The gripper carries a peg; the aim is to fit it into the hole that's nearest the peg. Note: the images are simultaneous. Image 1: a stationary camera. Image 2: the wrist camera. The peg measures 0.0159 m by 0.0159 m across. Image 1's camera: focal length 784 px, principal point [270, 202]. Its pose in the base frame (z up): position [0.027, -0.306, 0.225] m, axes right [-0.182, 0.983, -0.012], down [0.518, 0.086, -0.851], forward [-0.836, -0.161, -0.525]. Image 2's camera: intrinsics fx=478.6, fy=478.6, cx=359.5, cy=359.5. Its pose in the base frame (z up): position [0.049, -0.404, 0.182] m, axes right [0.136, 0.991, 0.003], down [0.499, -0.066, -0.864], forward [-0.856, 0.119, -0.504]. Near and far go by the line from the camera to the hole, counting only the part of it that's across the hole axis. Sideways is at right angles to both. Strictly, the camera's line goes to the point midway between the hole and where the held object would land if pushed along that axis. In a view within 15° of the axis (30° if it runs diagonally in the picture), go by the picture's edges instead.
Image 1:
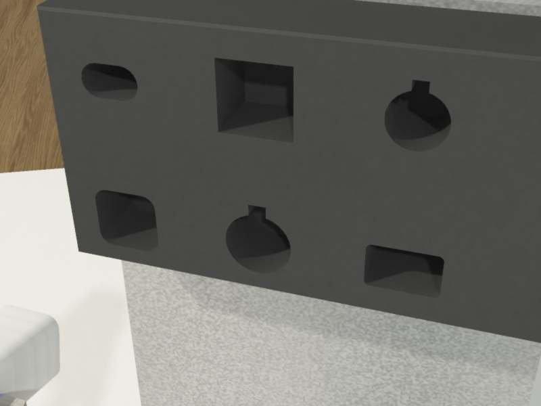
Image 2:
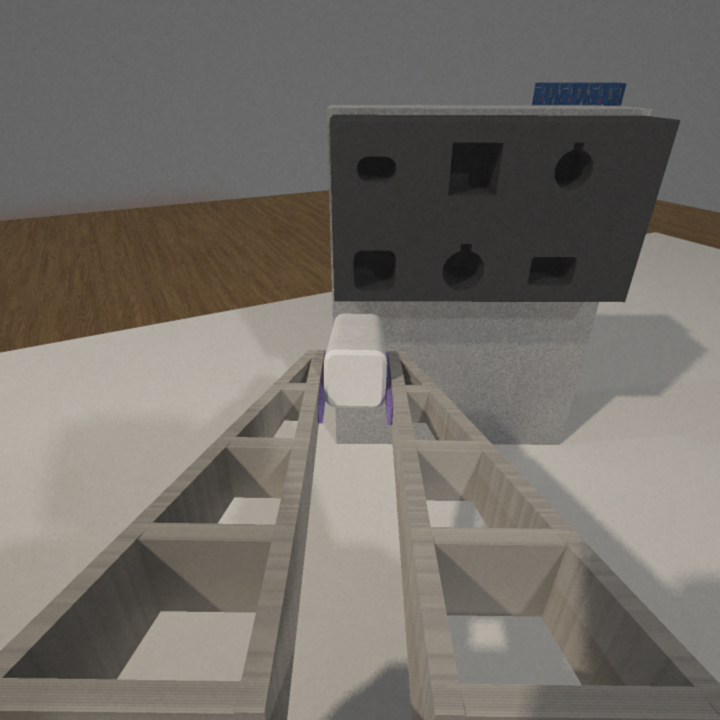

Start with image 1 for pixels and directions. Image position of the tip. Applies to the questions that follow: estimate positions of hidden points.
[31, 338]

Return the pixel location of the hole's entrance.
[126, 221]

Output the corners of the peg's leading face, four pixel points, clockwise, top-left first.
[4, 304], [57, 318], [58, 371], [7, 357]

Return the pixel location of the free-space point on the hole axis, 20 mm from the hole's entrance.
[87, 265]

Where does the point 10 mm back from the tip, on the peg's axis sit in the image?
[3, 360]

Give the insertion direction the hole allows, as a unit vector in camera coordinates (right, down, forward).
[0.32, -0.50, 0.81]

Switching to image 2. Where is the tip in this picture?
[357, 336]

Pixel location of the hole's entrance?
[374, 270]

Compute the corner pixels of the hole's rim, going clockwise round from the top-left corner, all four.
[353, 250], [396, 250], [394, 290], [353, 290]

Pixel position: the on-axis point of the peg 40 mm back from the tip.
[355, 375]

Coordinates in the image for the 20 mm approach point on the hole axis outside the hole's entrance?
[376, 289]

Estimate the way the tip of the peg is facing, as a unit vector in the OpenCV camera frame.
[0.01, -0.31, 0.95]

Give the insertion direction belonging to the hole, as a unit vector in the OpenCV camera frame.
[0.00, -0.50, 0.86]

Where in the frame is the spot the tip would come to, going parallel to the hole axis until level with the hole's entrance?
[358, 295]

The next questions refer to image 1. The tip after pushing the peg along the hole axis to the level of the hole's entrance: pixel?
[109, 250]

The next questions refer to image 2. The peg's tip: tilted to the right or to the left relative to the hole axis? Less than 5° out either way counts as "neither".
neither

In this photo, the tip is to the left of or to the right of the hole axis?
left

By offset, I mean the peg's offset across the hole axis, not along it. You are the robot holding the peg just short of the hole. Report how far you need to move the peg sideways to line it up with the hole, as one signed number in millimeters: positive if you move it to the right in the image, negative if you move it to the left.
+6.8 mm

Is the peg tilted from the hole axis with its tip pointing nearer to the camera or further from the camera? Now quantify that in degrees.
further, 12°

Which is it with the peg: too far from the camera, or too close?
Too far from the camera, 10.1 mm.

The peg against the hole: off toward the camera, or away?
away
